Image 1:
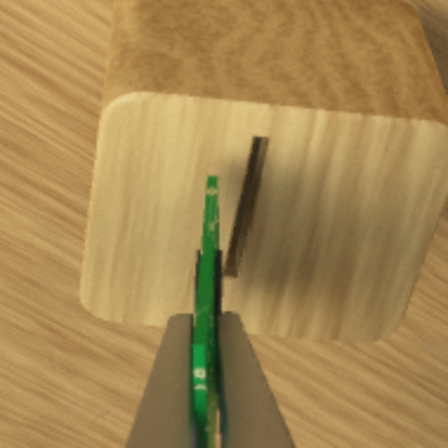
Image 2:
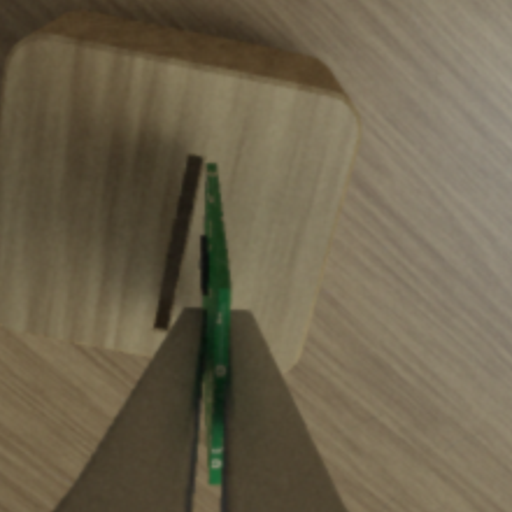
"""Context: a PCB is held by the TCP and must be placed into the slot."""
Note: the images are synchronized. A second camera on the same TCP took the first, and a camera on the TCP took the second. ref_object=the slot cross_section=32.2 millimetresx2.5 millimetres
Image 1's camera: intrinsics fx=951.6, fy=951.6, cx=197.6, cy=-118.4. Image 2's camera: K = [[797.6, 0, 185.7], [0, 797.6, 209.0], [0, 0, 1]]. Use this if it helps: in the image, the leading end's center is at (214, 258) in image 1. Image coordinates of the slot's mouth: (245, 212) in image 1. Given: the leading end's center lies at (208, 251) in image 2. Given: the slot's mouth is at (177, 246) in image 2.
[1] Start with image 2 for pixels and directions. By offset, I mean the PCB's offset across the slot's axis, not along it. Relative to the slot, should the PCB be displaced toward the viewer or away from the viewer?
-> Away from the viewer
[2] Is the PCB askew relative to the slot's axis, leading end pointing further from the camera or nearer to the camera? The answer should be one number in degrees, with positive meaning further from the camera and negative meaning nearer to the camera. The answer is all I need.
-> -8.6
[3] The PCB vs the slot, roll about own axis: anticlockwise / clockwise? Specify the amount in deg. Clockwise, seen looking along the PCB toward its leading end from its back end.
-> 9.6° anticlockwise
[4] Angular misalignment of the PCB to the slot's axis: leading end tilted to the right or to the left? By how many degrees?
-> 4.5° left
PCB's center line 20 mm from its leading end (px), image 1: (207, 361)
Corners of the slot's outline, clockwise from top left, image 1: (254, 137), (270, 139), (237, 279), (222, 278)
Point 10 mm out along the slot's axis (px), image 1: (248, 263)
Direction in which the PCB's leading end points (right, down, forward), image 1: [0.06, -0.34, 0.94]
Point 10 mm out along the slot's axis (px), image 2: (173, 271)
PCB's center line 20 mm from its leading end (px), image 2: (214, 330)
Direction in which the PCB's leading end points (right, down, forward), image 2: [-0.02, -0.49, 0.87]
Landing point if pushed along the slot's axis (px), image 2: (208, 235)
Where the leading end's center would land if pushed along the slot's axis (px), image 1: (213, 223)
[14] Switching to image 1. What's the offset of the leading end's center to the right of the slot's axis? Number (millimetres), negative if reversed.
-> -5
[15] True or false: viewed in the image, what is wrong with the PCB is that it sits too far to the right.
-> False
